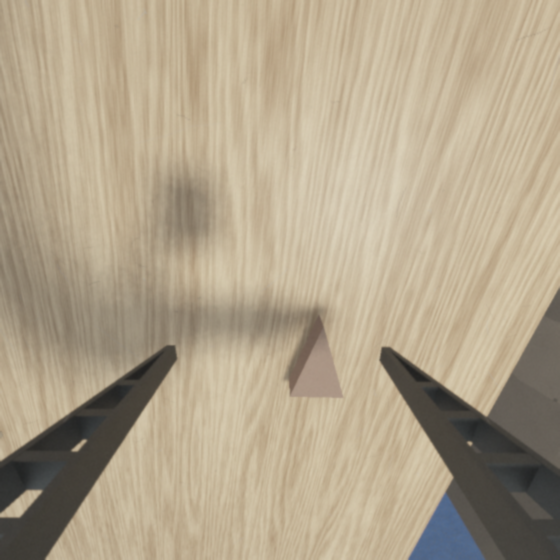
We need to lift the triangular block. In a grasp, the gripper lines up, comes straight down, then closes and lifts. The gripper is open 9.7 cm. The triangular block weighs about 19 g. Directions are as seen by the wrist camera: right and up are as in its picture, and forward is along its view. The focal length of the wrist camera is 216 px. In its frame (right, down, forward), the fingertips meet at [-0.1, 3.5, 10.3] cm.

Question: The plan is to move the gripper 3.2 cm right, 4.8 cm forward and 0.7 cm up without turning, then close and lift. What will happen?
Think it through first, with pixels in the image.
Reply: Open fingertips: [255, 319] and [394, 320]
Their height above the table: 0.8 cm
Way in: clear.
The fingers overlap it by 1.0 cm from their tips.
Width at the pads: 0.2 cm
Once gripped, the pads press on it about 20° from head-on.
Weight: about 19 g
Center of mass: [316, 366], 3.7 cm horizontally from the middle of where it's gripped
The pads can hold that.
Answer: It's held firmly, and lifts cleanly.

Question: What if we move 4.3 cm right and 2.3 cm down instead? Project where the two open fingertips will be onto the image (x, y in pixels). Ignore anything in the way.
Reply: [267, 400] and [470, 401]
